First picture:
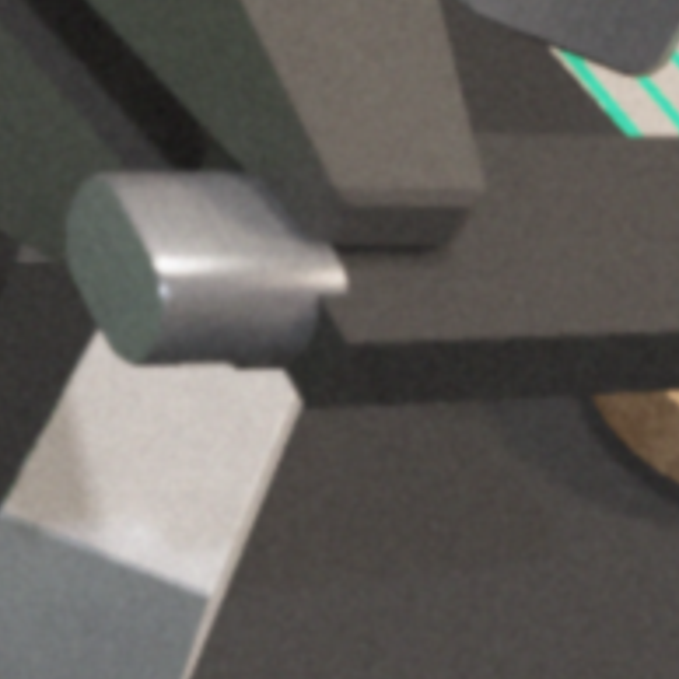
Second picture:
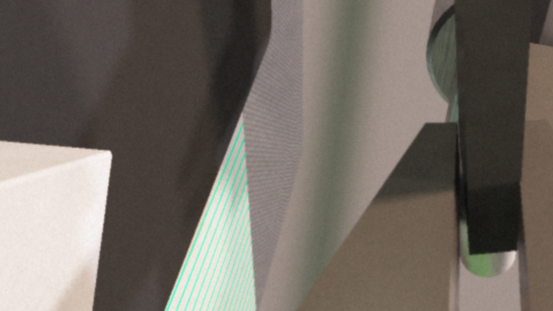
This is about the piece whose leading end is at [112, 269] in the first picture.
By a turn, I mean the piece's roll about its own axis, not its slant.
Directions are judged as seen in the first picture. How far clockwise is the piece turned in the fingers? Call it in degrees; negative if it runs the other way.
5
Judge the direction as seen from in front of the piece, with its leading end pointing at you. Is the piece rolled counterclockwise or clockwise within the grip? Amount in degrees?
5° clockwise
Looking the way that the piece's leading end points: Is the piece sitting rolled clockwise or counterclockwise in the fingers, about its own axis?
counterclockwise
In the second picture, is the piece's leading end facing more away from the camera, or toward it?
away
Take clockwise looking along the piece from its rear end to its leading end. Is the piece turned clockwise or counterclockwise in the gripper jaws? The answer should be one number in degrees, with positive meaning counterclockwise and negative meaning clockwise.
5
